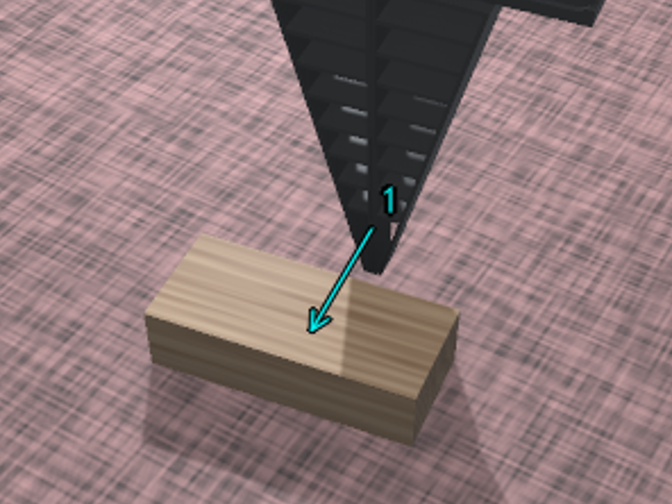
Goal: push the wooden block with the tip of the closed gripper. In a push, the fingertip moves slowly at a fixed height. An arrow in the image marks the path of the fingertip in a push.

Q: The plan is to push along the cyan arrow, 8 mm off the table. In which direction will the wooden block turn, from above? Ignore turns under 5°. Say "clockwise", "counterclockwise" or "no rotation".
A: no rotation
